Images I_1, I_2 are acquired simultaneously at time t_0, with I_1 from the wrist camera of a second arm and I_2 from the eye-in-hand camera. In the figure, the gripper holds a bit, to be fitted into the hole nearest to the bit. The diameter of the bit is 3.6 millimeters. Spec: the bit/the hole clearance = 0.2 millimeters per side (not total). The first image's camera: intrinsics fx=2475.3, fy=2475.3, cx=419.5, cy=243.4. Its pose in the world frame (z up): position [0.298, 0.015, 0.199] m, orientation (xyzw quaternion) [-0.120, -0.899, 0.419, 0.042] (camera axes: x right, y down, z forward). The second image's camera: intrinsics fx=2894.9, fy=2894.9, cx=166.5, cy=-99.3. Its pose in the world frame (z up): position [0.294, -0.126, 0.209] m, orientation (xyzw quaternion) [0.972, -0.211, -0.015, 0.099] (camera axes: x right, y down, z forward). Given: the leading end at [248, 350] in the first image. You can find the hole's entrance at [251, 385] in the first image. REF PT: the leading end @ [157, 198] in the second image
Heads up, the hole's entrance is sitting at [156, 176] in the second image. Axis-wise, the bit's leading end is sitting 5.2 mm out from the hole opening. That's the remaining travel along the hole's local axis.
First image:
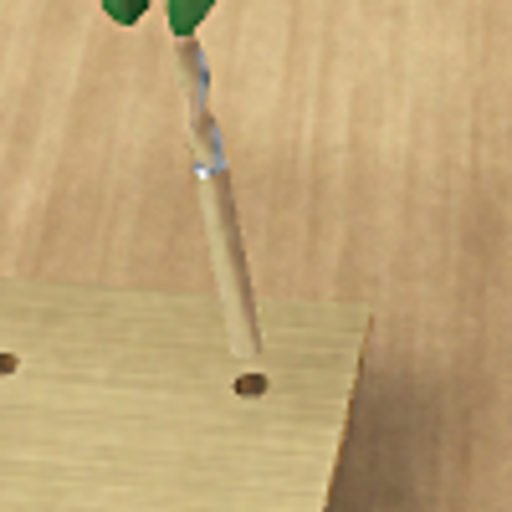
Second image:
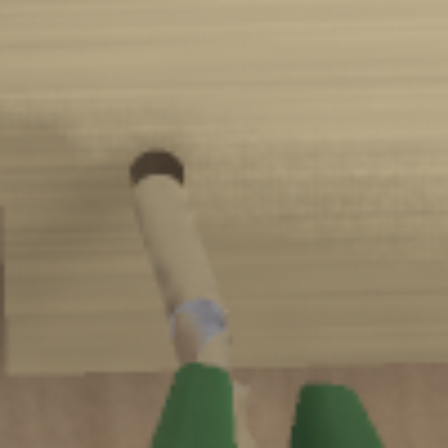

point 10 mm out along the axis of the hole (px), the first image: [245, 316]
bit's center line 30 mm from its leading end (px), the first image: [201, 125]
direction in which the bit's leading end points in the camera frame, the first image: [0.11, 0.78, 0.62]
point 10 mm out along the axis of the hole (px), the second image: [158, 220]
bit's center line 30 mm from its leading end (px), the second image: [208, 357]
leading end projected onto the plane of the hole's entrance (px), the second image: [156, 175]
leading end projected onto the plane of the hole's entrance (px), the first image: [251, 385]

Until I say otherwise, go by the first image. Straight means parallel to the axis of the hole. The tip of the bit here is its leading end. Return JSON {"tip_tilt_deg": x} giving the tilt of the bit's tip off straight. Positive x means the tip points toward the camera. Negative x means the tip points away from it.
{"tip_tilt_deg": 2}

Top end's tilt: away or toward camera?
away

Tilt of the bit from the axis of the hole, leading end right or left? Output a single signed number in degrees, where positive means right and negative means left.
5

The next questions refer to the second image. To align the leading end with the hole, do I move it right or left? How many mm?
0.0 mm

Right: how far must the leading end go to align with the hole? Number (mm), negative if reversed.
0.0
